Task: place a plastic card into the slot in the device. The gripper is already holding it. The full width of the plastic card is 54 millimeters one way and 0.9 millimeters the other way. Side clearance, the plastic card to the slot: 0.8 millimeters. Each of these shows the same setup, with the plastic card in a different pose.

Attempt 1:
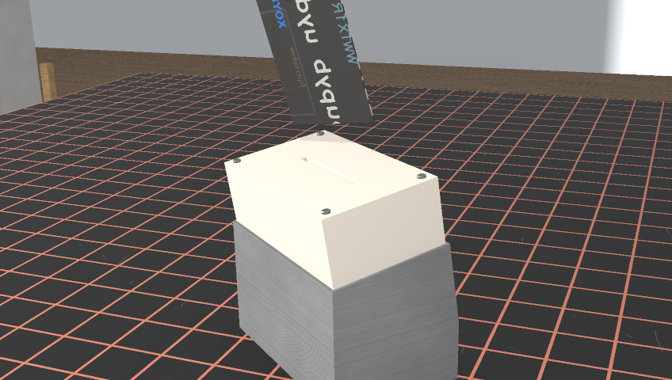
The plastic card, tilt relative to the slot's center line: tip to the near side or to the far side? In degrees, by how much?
near side, 2.2°

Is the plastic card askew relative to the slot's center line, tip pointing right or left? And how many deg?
right, 6.8°
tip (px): (332, 123)
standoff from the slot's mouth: 24 mm

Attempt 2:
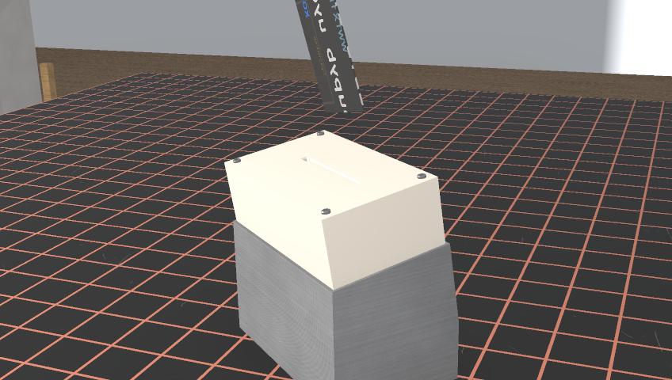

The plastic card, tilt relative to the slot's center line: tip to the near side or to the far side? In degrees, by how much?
near side, 11.8°

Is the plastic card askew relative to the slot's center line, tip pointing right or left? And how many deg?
right, 6.1°
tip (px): (344, 112)
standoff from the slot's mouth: 24 mm

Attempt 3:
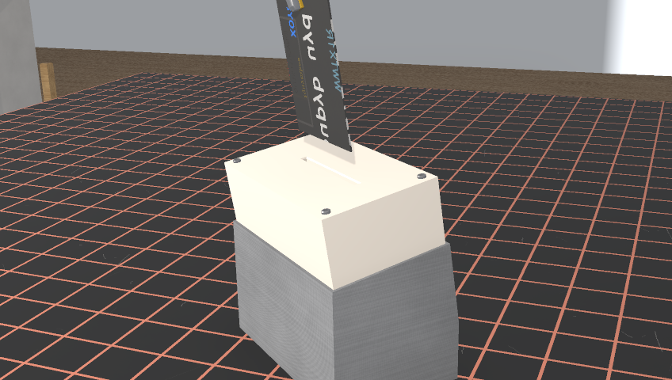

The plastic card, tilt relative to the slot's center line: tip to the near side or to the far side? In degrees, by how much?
0.0°

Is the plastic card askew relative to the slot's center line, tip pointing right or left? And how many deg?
0.0°
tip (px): (324, 140)
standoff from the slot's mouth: 16 mm

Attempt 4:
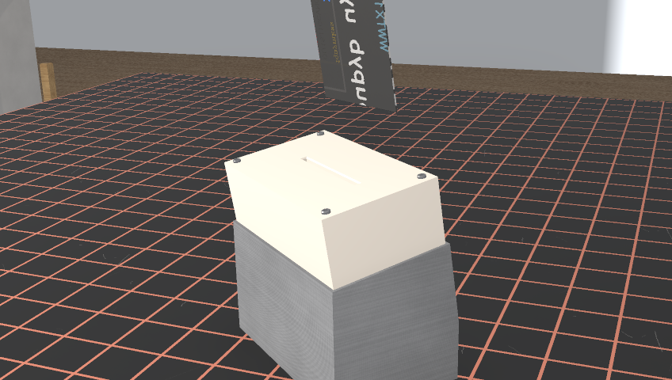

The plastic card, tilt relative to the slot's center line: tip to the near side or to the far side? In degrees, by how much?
far side, 0.9°

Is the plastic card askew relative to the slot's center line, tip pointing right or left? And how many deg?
left, 0.3°
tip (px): (360, 104)
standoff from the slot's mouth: 30 mm

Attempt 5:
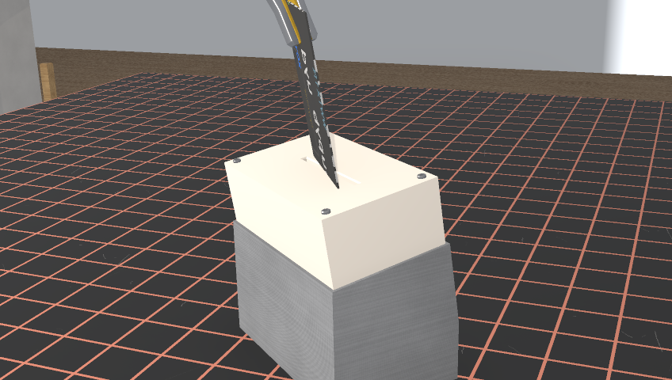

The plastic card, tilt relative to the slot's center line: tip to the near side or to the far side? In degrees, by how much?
far side, 0.1°

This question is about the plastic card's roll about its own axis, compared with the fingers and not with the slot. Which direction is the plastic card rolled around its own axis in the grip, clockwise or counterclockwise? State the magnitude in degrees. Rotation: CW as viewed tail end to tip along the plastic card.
clockwise, 23.4°

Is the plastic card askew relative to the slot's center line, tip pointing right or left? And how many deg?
right, 1.3°
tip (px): (325, 171)
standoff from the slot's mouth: 0 mm

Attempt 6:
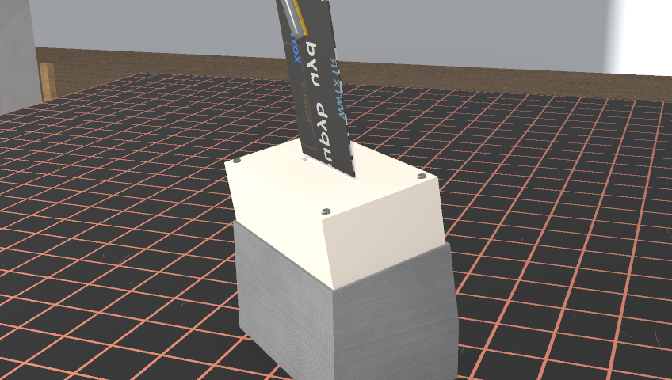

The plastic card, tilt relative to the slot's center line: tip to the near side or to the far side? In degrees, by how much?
far side, 0.2°

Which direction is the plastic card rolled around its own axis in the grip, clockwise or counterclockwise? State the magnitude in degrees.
0.0°

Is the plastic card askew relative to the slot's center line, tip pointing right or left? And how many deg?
left, 0.1°
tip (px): (327, 164)
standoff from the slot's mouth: 3 mm

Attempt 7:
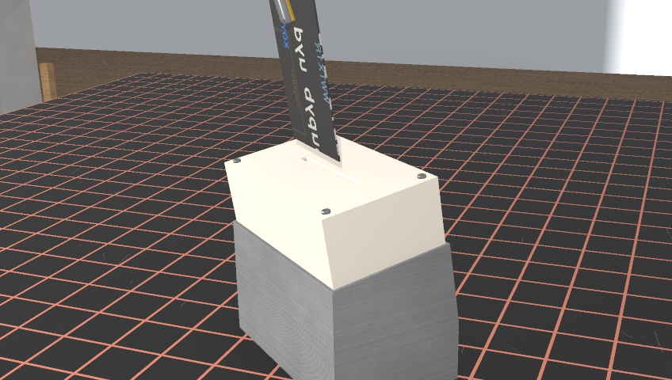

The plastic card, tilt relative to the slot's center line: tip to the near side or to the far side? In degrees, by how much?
0.0°

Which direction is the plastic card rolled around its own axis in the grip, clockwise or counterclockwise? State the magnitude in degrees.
0.0°

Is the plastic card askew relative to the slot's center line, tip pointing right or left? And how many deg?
0.0°
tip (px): (315, 149)
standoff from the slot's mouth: 9 mm

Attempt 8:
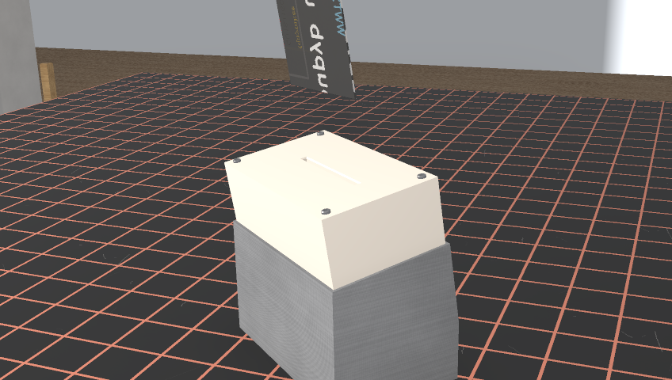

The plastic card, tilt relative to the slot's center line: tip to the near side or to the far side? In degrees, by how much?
0.0°

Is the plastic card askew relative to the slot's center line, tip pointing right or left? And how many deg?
0.0°
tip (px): (322, 91)
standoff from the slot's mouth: 42 mm
